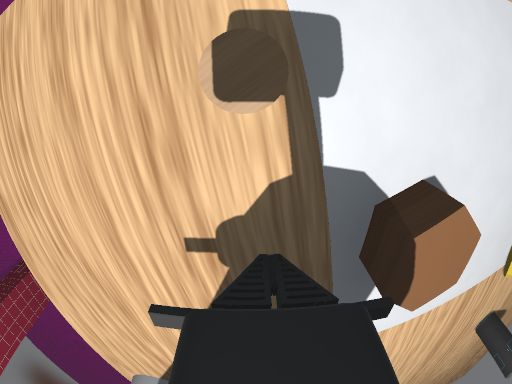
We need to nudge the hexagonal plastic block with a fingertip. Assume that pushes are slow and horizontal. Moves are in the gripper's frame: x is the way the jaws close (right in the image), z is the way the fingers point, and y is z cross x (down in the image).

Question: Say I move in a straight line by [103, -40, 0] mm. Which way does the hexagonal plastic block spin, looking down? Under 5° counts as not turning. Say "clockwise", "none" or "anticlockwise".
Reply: clockwise

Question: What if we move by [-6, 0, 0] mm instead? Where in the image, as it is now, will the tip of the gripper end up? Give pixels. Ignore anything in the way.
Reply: [259, 258]

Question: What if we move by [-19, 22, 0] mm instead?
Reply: [239, 284]

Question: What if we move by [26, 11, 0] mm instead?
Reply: [310, 270]

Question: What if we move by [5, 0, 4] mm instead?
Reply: [277, 253]
